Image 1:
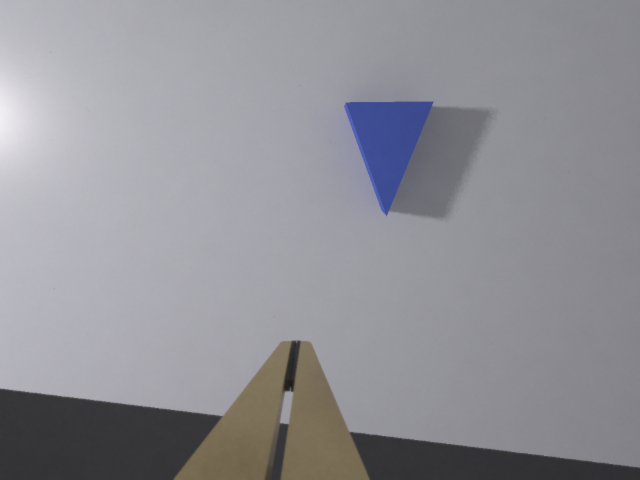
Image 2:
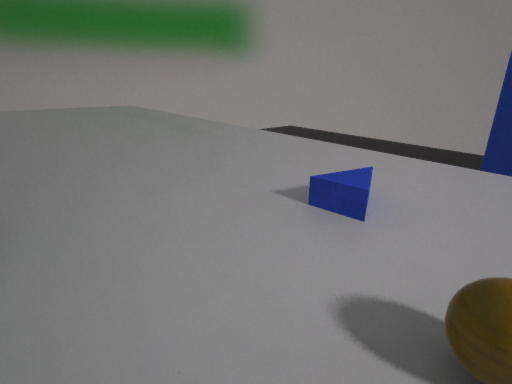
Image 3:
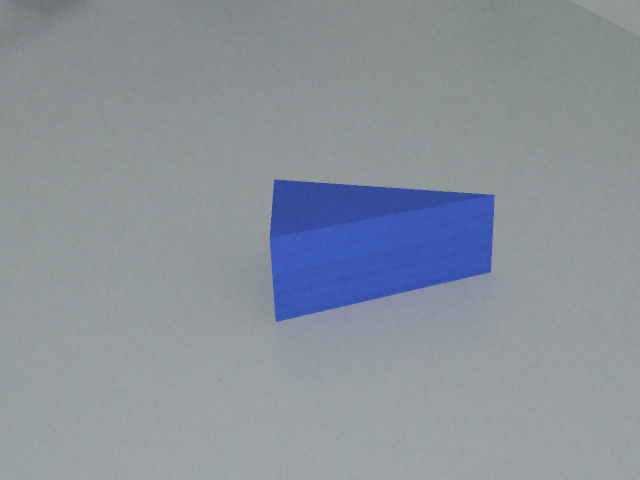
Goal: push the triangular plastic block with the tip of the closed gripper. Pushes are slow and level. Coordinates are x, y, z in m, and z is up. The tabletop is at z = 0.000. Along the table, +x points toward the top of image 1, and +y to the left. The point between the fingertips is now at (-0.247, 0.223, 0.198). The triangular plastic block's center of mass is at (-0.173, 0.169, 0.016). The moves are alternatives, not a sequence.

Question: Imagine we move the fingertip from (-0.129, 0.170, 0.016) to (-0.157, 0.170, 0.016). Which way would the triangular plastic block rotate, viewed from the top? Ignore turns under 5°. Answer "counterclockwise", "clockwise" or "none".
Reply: none

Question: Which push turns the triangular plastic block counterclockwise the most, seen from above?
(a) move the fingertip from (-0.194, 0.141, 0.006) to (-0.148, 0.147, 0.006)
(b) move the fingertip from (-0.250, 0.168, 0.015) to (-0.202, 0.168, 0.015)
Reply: (a)

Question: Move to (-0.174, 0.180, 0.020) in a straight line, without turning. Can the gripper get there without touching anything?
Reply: No.
